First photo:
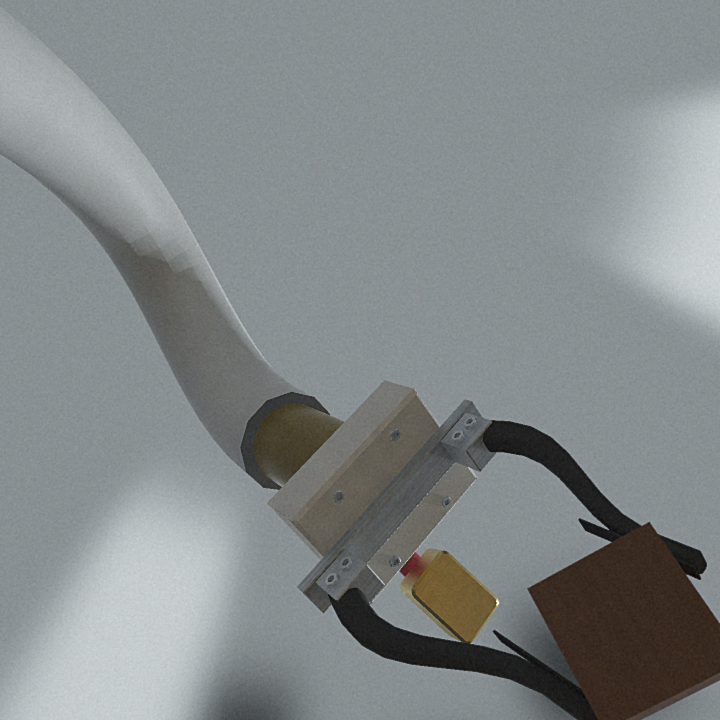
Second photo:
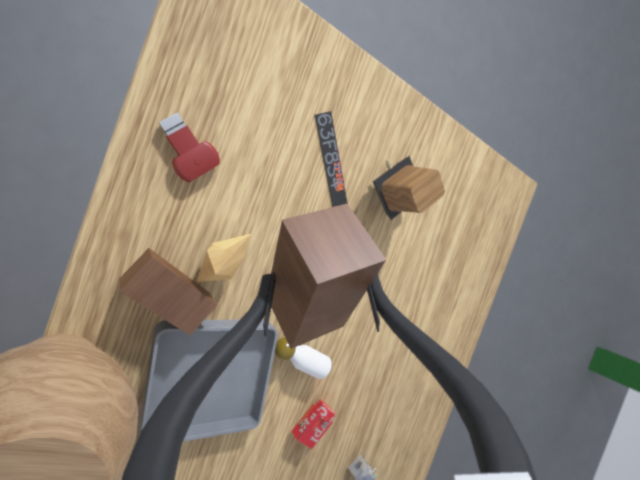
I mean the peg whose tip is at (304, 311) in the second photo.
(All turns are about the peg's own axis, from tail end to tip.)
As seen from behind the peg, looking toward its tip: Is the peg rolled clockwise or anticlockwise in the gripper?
Anticlockwise
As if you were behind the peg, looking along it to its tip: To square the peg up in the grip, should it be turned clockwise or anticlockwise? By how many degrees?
Clockwise, 26°
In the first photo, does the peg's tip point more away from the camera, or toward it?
Toward
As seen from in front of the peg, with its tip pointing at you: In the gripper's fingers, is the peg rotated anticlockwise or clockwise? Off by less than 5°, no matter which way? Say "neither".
Clockwise
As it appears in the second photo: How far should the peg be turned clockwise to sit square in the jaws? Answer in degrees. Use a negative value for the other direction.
26
